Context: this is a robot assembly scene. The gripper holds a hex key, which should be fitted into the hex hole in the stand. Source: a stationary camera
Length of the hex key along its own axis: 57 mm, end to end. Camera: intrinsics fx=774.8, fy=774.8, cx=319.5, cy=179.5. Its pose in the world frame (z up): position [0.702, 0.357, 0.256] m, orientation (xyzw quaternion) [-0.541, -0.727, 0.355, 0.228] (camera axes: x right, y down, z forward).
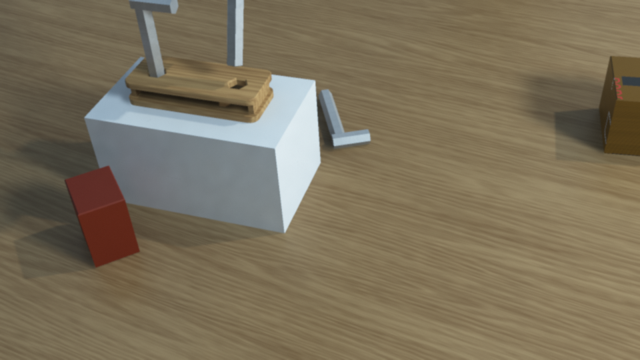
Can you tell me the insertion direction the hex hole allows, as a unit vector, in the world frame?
[0.00, 0.00, -1.00]

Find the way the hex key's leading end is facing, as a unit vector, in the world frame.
[0.33, 0.00, -0.94]

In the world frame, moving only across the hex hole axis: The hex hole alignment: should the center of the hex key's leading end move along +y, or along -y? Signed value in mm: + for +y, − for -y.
0.2

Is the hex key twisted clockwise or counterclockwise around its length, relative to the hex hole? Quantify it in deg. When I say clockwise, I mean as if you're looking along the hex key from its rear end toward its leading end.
3.3 degrees clockwise

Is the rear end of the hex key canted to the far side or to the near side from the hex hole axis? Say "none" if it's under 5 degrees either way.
Far side

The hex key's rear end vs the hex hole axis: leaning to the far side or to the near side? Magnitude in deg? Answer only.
17.4 degrees to the far side

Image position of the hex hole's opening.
[237, 83]

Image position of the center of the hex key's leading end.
[234, 65]

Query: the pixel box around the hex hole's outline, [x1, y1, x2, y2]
[229, 78, 246, 88]

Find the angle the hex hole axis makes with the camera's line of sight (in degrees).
57.5

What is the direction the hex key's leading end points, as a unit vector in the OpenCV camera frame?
[-0.05, 0.93, 0.37]

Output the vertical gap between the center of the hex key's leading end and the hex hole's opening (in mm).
11.1

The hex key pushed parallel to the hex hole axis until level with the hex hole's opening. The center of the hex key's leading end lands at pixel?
[237, 83]

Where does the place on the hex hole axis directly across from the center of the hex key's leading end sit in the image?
[234, 65]
